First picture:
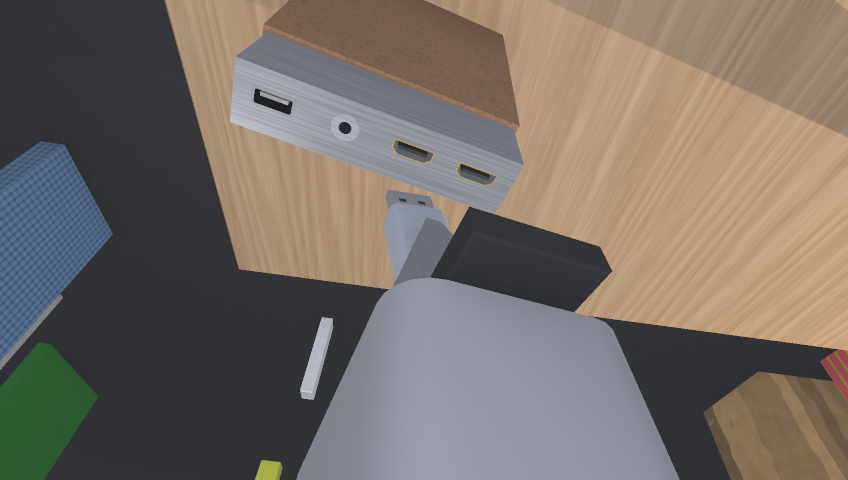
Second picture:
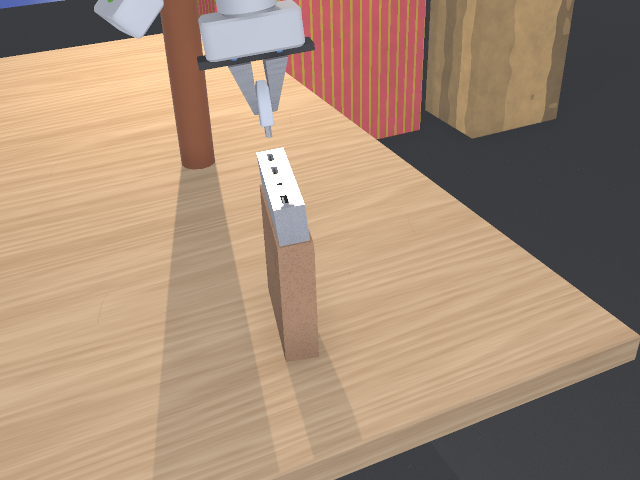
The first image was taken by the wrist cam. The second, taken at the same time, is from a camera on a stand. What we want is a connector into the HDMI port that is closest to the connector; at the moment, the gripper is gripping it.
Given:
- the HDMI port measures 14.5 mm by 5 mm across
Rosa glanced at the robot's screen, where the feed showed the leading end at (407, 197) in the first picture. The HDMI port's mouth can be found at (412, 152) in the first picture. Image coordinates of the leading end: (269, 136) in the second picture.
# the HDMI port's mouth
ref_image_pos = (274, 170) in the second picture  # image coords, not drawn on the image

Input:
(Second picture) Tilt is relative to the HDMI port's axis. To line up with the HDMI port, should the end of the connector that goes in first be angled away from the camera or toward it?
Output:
away

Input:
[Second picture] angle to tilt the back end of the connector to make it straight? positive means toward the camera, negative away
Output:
+17°
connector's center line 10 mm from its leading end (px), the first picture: (413, 220)
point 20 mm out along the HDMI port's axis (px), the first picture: (408, 181)
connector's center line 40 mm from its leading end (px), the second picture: (261, 85)
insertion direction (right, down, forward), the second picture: [0.12, 0.83, 0.54]
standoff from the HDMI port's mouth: 30.0 mm
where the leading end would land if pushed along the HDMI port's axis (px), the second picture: (274, 170)
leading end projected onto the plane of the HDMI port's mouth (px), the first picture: (412, 152)
